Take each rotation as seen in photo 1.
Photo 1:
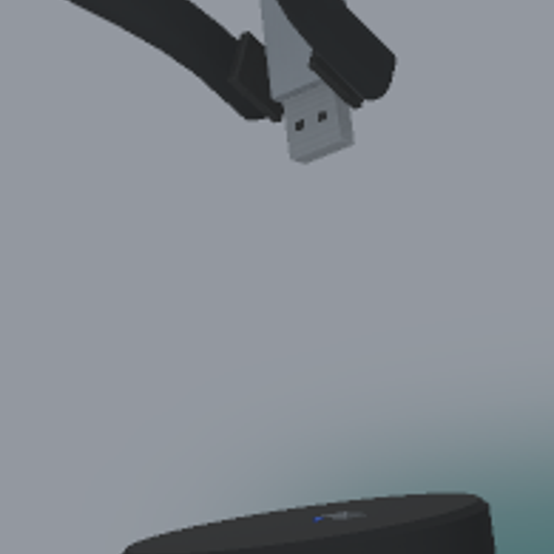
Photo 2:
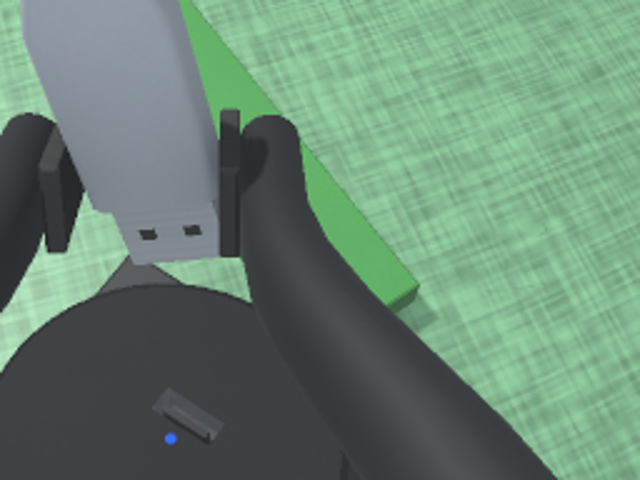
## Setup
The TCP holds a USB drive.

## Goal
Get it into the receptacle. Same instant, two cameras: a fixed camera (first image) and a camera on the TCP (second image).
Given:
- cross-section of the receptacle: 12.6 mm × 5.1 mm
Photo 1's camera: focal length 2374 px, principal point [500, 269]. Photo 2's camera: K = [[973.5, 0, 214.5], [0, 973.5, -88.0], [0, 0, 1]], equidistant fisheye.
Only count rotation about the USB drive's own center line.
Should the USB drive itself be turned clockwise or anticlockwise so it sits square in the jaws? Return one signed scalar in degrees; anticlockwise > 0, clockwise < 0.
-1

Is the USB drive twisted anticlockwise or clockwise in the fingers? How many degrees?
anticlockwise, 1 degree
